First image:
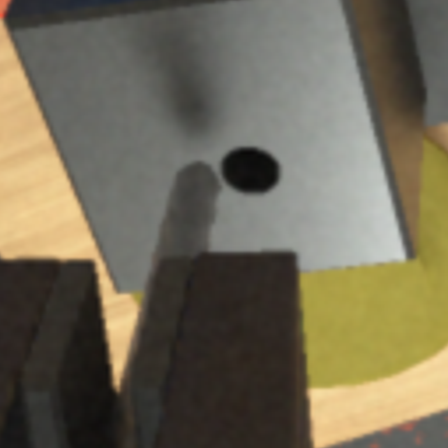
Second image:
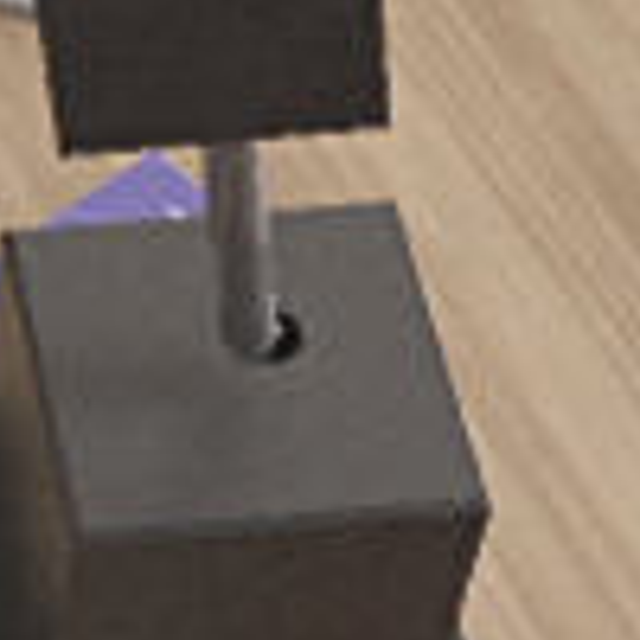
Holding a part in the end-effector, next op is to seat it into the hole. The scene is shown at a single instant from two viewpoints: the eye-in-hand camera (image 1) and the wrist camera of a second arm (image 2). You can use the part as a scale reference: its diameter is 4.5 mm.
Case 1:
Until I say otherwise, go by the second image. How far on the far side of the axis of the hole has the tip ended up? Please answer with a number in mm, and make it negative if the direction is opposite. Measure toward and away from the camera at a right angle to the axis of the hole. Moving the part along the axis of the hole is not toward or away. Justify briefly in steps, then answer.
The second image: tip at [250, 352], hole at [267, 334]
The first image: tip at [200, 173], hole at [250, 170]
Let g be the gap along the axis, d the offset away from the second image's camera, and s the offset to the right in the second image
s ≈ -1.0 mm
In the second image it looks -1.7 mm out along the axis: 0.62 g + 0.78 d = -1.7
In the first image it looks -4.6 mm across the axis (right is positive): 1.0 d = -4.6
Solving: g = 3.0 mm, d = -4.6 mm
Answer: -4.6
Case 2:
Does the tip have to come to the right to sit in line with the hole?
Yes
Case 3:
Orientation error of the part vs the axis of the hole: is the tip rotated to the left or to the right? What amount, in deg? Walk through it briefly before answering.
Tip at [250, 352]
20 mm back along its center line: [233, 185]
If it were straight, that would be at [286, 194]
The difference has a component of 54.0 px to the left
At about 13.24 px/mm, that's 54.0 / 13.24 = 4.1 mm
Its tail end leans asin(4.1 / 20) = 12° that way, so its tip points to the right
Answer: 12° right
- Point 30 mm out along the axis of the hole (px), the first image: [212, 389]
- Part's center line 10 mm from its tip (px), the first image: [188, 222]
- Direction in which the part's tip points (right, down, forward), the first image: [-0.02, -0.54, 0.84]
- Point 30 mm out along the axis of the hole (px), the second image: [322, 93]
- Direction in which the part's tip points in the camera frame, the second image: [0.16, 0.71, 0.68]
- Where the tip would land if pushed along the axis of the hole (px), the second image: [245, 375]
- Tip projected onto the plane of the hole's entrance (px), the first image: [204, 154]
